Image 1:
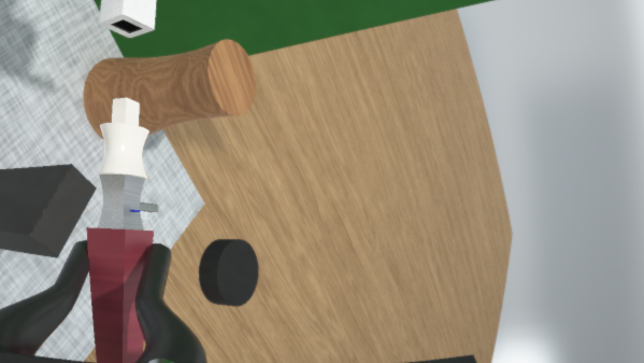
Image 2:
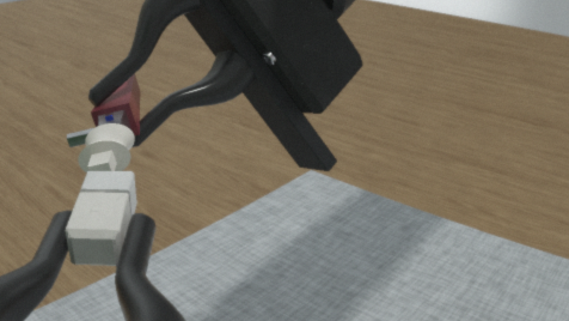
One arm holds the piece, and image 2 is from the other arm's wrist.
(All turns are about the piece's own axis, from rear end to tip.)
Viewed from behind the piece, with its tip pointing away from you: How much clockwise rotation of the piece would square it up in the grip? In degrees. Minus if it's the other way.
21
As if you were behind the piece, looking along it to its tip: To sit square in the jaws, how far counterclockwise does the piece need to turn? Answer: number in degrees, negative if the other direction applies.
-21
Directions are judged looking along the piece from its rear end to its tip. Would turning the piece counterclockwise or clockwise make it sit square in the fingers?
Clockwise
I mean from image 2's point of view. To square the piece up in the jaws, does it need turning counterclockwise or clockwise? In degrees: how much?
Counterclockwise, 21 deg
